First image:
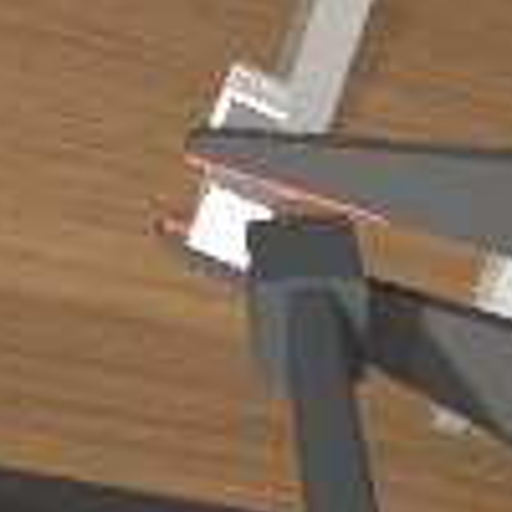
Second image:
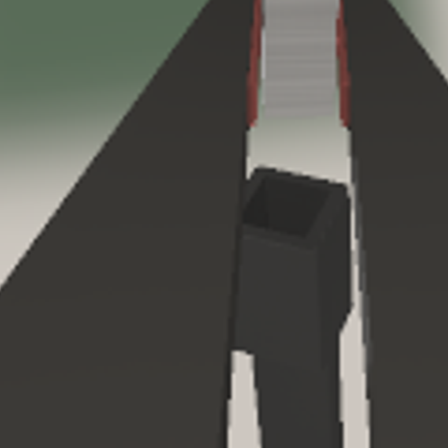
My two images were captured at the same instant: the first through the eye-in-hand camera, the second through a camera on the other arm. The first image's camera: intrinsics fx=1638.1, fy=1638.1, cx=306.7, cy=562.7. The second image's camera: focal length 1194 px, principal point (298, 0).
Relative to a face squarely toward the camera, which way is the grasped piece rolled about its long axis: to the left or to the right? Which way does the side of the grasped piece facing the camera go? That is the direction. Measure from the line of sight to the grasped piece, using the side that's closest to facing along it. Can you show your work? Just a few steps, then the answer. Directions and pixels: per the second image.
Across its leading end, its midline runs from (236, 195) to (334, 217)
Square to the camera, that would run from (231, 209) to (337, 201)
So it's rolled about 25° to the left
So: left
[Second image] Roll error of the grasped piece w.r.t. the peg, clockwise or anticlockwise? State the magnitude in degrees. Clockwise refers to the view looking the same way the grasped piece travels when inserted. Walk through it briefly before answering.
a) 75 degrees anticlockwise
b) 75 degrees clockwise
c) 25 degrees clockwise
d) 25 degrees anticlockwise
Across its leading end, its midline runs from (236, 195) to (334, 217)
Matched to the peg, that would run from (231, 210) to (337, 201)
So it's rolled about 25° anticlockwise
So: d
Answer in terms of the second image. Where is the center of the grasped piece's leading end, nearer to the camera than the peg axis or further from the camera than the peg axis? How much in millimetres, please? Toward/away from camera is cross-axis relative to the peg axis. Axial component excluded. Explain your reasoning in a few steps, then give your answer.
The second image: leading end at (284, 205), peg at (297, 94)
The first image: leading end at (299, 265), peg at (229, 227)
Let g be the gap along the axis, d the offset away from the second image's camera, and s the offset to the right in the second image
s ≈ -1.4 mm
In the second image it looks 14.5 mm out along the axis: 0.75 g - 0.67 d = 14.5
In the first image it looks 9.9 mm across the axis (right is positive): -0.99 d - 0.17 s = 9.9
Solving: g = 10.6 mm, d = -9.8 mm
So: 9.8 mm nearer
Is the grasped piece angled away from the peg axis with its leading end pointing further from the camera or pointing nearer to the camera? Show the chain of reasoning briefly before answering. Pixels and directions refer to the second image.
Leading end at (284, 205)
30 mm back along its center line: (296, 365)
If it were straight, that would be at (282, 348)
The difference has a component of 16.8 px nearer to the camera
At about 5.86 px/mm, that's 16.8 / 5.86 = 2.9 mm
Its back end leans asin(2.9 / 30) = 6° that way, so its leading end points further from the camera
So: further
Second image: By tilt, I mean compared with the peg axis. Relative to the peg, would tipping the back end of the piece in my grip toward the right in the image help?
No
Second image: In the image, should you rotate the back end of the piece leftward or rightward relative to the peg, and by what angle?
Leftward, 4°
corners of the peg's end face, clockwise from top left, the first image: (212, 185), (271, 212), (245, 269), (186, 243)
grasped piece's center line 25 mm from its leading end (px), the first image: (312, 344)
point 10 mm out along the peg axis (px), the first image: (225, 248)
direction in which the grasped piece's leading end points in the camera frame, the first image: [-0.06, -0.53, 0.85]
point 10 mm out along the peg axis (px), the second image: (296, 149)
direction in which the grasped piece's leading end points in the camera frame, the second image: [-0.05, -0.85, -0.53]
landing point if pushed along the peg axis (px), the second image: (285, 146)
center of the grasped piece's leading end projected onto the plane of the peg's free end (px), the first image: (299, 242)
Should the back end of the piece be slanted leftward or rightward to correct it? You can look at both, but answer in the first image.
It should be slanted leftward.
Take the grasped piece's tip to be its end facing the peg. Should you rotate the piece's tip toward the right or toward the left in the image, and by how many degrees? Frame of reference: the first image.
Toward the right, 4°
